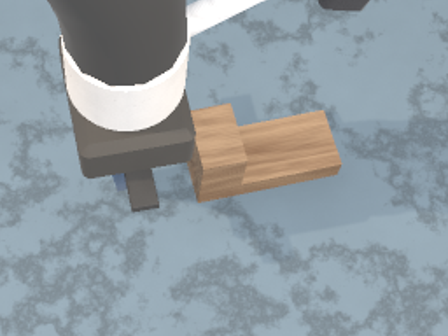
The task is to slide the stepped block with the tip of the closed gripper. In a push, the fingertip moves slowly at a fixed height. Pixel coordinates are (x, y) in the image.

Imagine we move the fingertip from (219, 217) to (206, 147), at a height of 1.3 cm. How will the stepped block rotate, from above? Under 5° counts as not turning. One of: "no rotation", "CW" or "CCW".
CW
